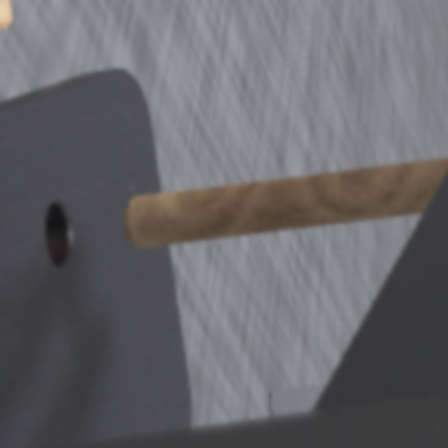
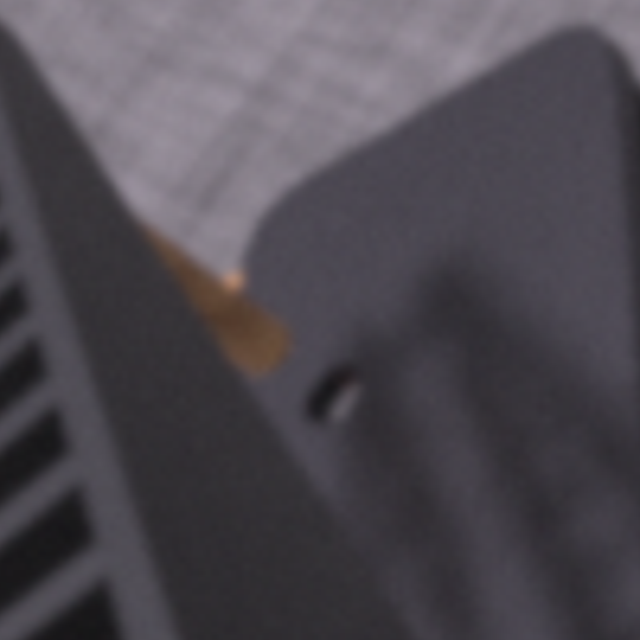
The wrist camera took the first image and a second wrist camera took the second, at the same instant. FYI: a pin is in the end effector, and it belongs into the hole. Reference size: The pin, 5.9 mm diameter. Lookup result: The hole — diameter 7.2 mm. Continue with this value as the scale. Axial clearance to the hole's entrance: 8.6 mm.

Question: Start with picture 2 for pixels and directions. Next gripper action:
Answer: It's lined up and straight, so slide it straight in.
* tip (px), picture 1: [130, 223]
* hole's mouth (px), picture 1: [59, 233]
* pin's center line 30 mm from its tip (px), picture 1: [386, 191]
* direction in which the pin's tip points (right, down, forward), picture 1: [-0.99, 0.14, 0.10]
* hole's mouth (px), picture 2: [330, 393]
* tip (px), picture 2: [275, 354]
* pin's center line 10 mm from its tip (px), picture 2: [208, 305]
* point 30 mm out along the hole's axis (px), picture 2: [130, 244]
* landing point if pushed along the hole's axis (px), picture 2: [329, 394]
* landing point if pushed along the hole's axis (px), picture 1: [58, 232]
